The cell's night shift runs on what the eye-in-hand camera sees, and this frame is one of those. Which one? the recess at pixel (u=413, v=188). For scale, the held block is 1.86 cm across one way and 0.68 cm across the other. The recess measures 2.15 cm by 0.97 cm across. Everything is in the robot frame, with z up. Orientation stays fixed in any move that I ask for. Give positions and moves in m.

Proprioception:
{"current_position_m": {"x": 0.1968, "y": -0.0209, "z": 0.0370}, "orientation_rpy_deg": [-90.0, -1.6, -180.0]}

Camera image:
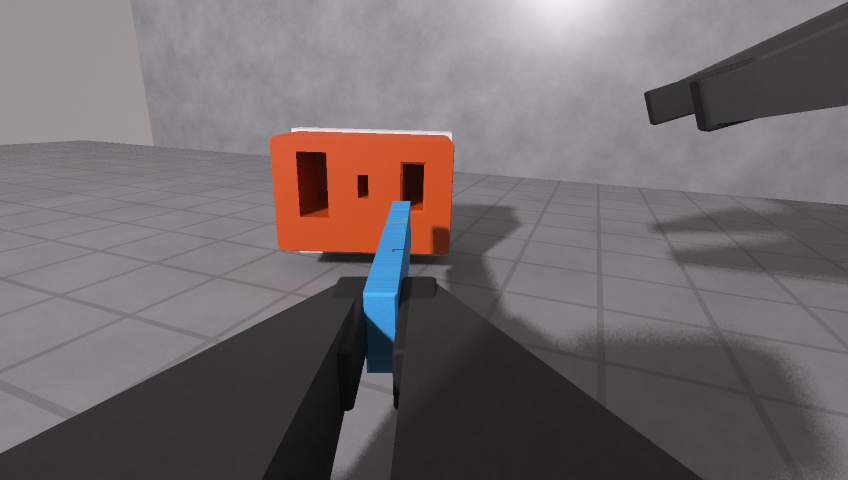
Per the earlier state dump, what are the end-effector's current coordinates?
{"x": 0.1968, "y": -0.0209, "z": 0.0370}
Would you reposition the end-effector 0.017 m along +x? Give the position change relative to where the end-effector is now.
{"x": 0.0170, "y": 0.0000, "z": 0.0000}
